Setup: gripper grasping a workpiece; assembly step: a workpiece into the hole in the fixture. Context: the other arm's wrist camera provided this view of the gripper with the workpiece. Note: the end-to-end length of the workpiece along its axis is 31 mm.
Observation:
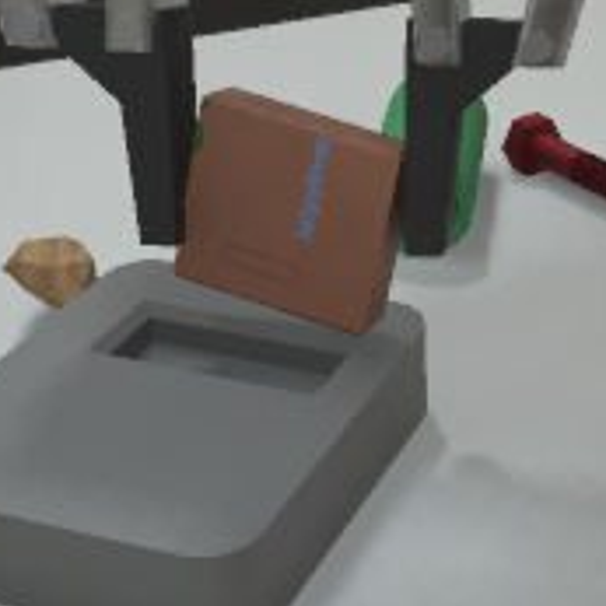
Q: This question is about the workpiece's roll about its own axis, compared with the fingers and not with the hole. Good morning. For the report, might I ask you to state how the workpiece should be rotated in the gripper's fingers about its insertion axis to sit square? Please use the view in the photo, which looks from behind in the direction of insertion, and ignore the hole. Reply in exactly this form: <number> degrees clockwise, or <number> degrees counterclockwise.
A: 11 degrees counterclockwise

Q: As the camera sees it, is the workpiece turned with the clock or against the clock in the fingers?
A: with

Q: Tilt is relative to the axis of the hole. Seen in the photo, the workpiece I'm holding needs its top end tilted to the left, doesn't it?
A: Yes

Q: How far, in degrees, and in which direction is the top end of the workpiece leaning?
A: 15° to the right

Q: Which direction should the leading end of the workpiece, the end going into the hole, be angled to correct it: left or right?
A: right

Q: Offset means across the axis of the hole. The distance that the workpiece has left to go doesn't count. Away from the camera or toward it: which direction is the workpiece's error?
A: Away from the camera.

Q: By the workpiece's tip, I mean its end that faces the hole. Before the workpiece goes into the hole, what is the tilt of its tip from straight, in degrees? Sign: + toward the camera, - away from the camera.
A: +8°

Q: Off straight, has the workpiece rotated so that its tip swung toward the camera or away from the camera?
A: Toward the camera

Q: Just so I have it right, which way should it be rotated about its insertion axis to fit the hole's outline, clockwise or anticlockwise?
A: Clockwise

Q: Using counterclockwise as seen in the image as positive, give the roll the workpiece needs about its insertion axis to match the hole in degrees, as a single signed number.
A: -3

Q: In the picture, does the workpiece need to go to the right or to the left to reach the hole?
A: It needs to go to the left.
